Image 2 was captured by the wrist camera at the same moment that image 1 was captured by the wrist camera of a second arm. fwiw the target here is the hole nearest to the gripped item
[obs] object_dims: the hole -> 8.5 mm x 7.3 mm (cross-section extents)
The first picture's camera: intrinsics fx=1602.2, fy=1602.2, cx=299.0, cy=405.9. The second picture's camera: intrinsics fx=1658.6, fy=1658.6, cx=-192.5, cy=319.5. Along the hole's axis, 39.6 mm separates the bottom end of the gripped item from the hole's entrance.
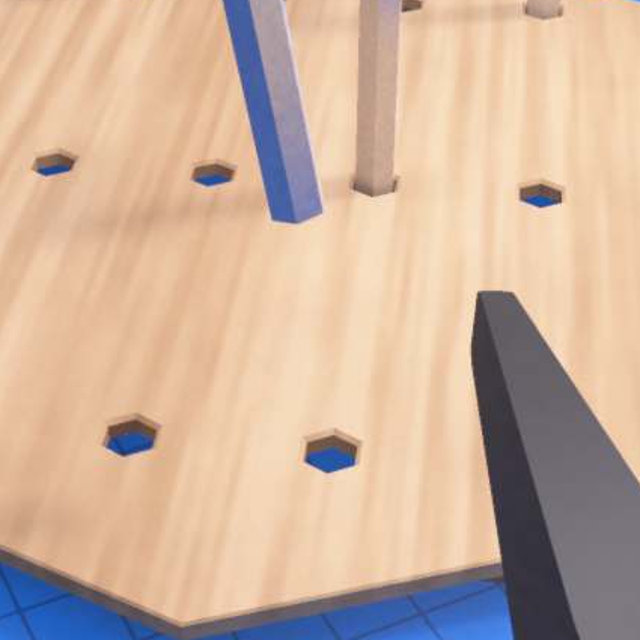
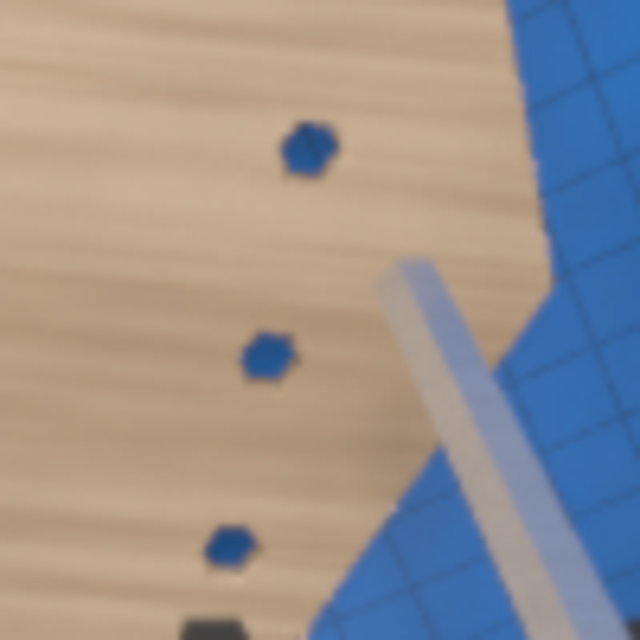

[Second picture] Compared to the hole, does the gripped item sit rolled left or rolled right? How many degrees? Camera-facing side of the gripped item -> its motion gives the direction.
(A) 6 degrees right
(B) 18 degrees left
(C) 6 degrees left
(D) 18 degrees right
C

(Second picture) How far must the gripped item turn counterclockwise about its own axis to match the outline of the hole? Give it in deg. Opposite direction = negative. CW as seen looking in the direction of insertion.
-6

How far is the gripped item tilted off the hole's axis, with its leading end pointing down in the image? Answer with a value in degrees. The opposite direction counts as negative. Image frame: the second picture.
-11

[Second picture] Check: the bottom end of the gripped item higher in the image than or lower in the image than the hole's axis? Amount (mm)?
Lower, 4.5 mm

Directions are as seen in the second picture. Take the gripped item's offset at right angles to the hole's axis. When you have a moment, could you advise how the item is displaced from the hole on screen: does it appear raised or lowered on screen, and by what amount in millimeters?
Lowered, 4.5 mm
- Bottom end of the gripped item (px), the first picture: (298, 212)
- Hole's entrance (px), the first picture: (330, 450)
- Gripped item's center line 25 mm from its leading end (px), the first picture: (259, 27)
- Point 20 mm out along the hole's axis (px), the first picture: (332, 338)
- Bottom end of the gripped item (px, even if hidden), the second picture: (407, 283)
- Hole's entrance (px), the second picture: (312, 152)
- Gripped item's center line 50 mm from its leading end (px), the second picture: (551, 583)
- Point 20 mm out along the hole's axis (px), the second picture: (359, 194)
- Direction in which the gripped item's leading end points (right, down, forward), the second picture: [0.07, -0.51, 0.86]
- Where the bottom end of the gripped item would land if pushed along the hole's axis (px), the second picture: (306, 185)
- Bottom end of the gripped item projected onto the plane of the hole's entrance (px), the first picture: (299, 448)

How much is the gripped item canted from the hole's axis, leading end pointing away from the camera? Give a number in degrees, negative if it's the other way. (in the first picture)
-4

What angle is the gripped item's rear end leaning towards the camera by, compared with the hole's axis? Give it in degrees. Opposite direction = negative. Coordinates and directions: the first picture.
-4
